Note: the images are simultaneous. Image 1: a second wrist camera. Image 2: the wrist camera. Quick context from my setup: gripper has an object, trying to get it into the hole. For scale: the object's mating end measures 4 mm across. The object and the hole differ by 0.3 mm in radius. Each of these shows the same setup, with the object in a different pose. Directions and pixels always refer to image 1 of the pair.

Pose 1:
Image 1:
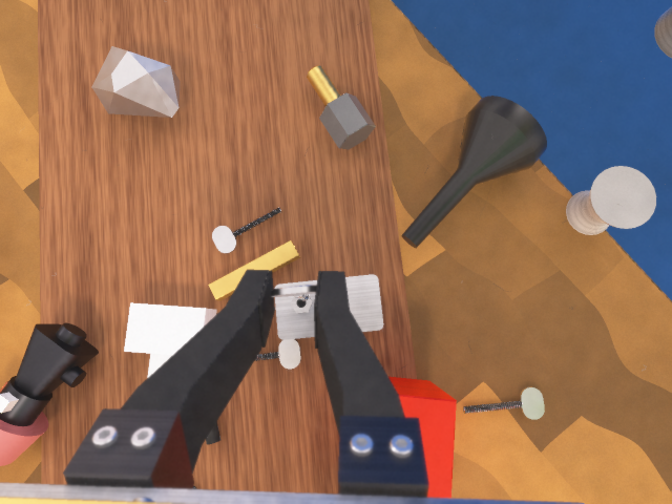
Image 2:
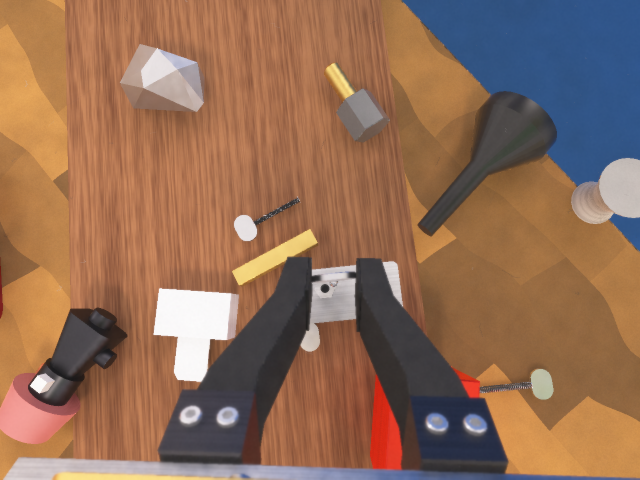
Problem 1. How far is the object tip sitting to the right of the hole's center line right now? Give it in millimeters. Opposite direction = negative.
+4.4

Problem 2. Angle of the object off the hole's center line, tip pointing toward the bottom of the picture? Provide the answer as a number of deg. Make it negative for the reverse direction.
0
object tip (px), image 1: [305, 296]
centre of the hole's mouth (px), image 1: [301, 302]
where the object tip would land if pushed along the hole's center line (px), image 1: [310, 299]

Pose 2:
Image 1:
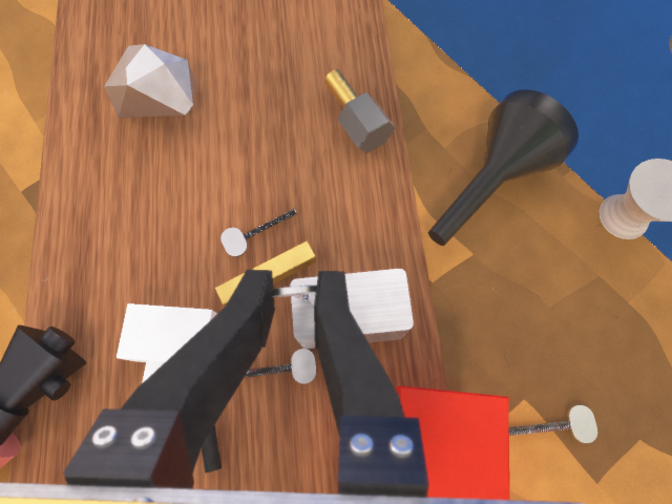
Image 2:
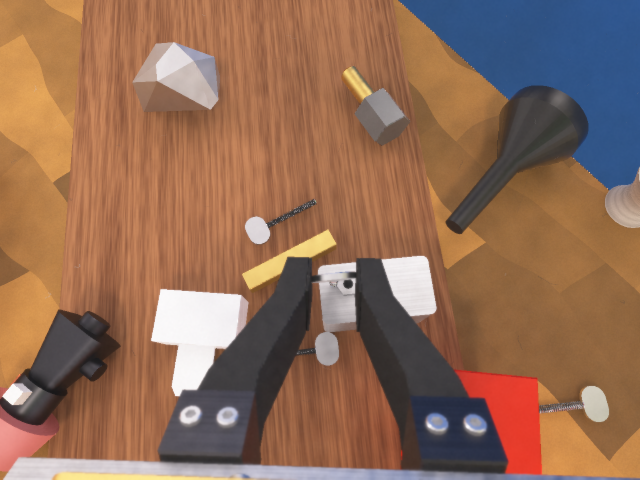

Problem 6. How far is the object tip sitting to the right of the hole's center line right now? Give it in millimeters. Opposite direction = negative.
-6.7

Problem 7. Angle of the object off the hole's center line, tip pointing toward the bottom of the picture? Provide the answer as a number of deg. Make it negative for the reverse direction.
-9
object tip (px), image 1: [305, 296]
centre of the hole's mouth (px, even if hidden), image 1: [320, 297]
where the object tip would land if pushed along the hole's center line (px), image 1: [305, 298]

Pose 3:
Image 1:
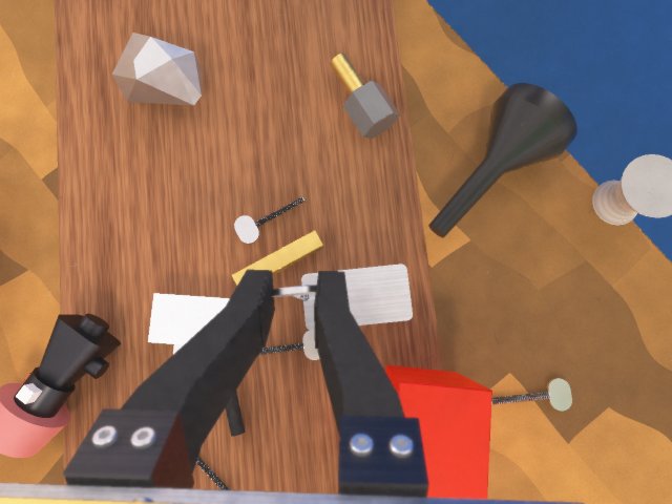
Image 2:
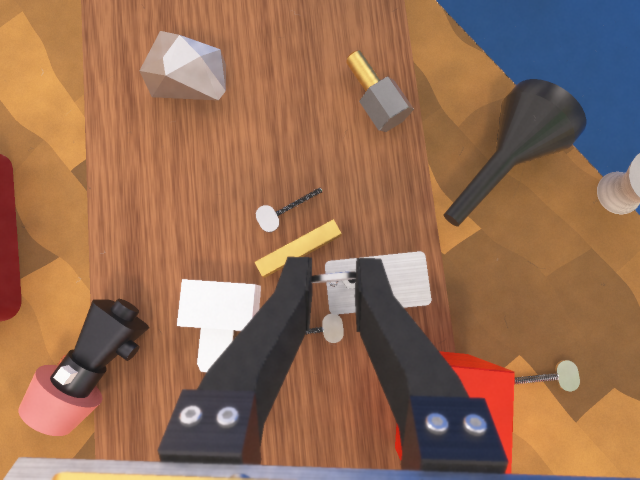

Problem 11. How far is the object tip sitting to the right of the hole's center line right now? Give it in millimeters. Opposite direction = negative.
-9.6

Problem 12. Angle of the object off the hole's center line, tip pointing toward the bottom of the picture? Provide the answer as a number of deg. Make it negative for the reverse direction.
+1
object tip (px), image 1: [305, 296]
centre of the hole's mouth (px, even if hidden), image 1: [329, 292]
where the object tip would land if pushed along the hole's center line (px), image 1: [309, 298]

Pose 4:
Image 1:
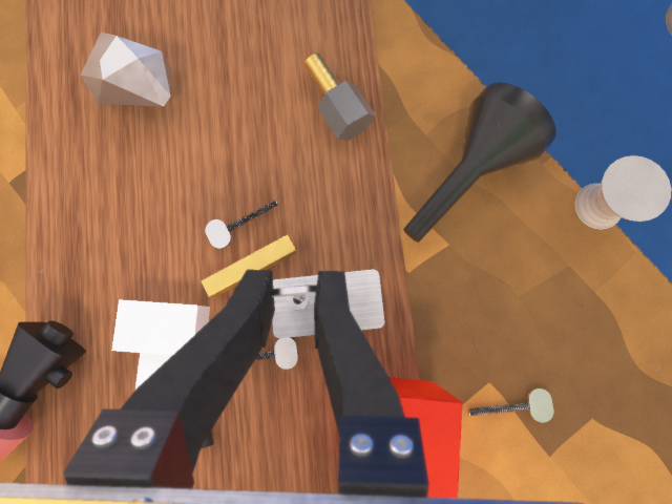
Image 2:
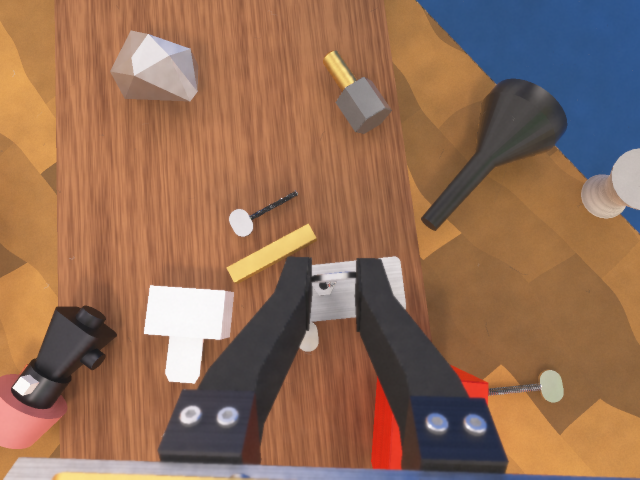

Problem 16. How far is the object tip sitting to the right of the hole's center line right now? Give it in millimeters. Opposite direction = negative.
+3.2

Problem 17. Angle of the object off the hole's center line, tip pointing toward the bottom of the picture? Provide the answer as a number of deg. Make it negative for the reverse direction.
0
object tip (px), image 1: [301, 297]
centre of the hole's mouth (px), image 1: [297, 299]
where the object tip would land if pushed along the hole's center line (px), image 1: [304, 299]
